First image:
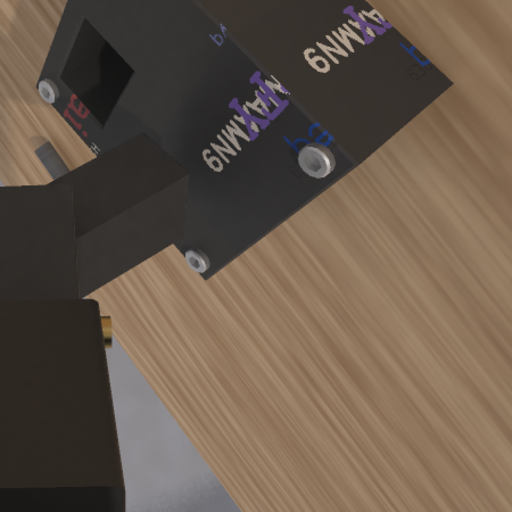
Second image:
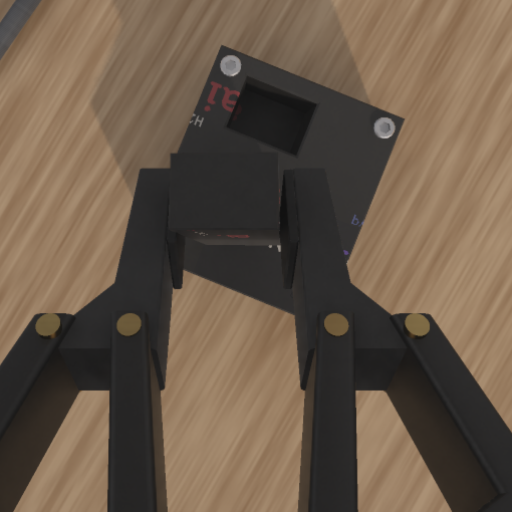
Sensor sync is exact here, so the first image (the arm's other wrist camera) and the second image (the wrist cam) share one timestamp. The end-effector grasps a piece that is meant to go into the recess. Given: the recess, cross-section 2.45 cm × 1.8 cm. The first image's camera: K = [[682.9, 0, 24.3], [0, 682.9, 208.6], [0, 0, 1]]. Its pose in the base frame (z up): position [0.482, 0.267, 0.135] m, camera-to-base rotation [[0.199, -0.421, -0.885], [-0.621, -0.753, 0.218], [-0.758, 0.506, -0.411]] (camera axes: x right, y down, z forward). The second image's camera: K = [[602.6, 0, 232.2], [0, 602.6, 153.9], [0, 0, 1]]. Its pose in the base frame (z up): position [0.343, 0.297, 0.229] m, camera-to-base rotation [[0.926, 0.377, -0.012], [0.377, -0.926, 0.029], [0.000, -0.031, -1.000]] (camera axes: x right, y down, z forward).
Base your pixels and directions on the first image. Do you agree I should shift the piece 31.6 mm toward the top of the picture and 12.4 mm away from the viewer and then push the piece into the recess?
No. Swing the piece's rear end 5° toward the bottom of the picture and 10° toward the viewer, pivoting on its leading end. Twist it 22° clockwise, as seen from its rear end. Then make that move, and push it straight in.

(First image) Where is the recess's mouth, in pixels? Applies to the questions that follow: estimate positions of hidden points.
[92, 75]

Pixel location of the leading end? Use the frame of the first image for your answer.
[164, 185]

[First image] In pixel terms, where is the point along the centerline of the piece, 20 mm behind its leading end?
[93, 226]

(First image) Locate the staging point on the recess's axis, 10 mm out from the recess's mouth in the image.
[63, 92]

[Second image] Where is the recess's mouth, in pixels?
[271, 115]

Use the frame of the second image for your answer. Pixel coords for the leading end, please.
[244, 219]

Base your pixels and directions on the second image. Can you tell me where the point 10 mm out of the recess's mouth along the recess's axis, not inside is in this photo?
[273, 112]

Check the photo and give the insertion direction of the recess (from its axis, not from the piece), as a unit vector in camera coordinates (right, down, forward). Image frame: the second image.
[0.00, 0.03, 1.00]

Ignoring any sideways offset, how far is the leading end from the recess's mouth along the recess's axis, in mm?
8.5 mm

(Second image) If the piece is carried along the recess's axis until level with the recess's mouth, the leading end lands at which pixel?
[243, 217]

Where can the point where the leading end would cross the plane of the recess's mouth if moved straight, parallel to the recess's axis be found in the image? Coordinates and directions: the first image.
[189, 167]

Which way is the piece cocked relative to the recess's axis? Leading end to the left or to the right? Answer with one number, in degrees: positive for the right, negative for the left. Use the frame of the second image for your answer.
5

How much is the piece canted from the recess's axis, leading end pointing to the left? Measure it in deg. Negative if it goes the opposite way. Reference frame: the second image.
-5
